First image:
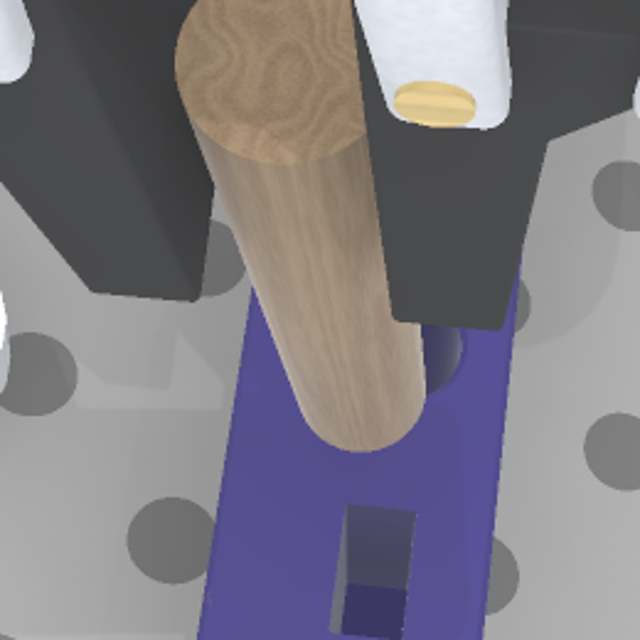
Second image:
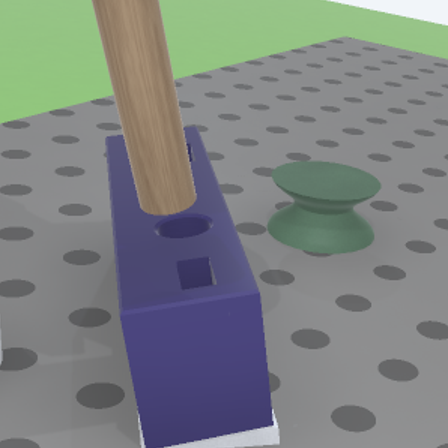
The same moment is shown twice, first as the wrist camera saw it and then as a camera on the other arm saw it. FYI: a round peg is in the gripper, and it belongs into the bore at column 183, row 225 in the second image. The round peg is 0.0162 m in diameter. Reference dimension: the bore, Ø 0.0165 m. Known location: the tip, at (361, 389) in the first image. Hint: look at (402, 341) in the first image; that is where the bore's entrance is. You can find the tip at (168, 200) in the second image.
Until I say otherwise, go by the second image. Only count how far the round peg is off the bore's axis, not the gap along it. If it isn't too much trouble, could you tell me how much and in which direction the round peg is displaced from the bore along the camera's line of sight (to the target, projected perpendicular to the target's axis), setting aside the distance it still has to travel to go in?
14.0 mm toward the camera

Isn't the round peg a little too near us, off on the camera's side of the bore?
Yes

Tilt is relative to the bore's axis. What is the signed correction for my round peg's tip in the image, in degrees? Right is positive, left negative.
-3°

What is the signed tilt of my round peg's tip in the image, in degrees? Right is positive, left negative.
3°

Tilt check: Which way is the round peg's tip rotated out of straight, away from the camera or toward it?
The tip is rotated 7° away from the camera.

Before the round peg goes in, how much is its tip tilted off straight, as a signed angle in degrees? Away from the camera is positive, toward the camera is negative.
+7°
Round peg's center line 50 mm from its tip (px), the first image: (328, 245)
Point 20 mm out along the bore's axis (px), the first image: (406, 276)
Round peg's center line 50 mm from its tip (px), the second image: (132, 33)
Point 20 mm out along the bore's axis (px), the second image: (175, 165)
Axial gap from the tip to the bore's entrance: 14.8 mm
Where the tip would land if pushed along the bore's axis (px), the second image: (175, 245)
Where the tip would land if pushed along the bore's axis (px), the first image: (361, 431)

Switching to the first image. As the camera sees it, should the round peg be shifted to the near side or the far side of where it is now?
the far side

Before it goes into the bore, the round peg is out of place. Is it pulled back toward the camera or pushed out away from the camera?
Pulled back
